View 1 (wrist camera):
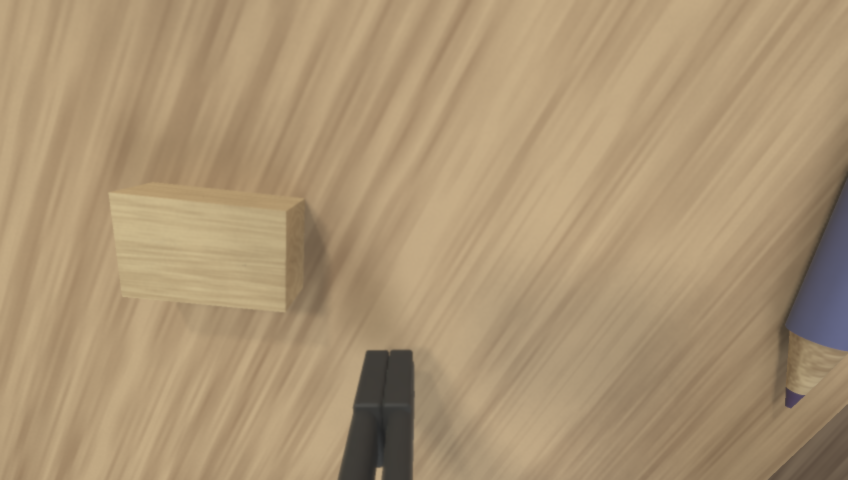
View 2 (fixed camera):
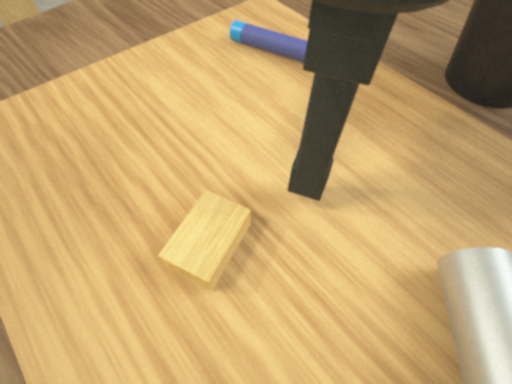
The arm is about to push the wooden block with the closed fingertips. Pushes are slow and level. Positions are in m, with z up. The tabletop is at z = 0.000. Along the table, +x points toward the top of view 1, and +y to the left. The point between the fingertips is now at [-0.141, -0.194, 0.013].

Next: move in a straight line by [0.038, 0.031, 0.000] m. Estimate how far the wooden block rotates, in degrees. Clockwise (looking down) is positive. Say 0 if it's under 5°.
-7
